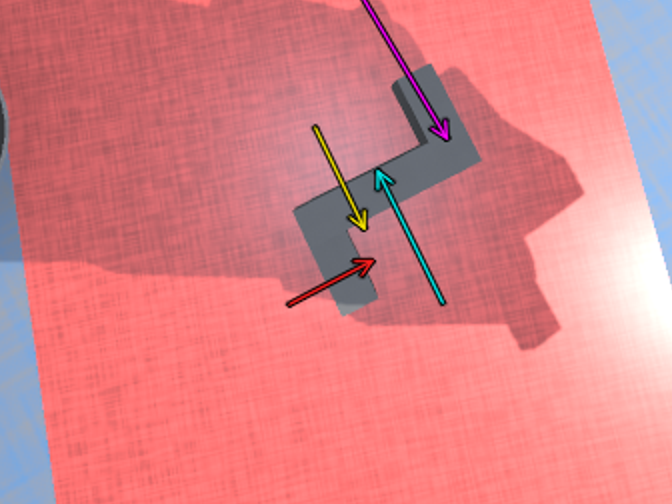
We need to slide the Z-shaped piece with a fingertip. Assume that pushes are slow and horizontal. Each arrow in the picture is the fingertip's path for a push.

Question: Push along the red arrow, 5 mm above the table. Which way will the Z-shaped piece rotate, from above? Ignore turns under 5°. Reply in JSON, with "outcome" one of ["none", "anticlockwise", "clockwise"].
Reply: {"outcome": "anticlockwise"}
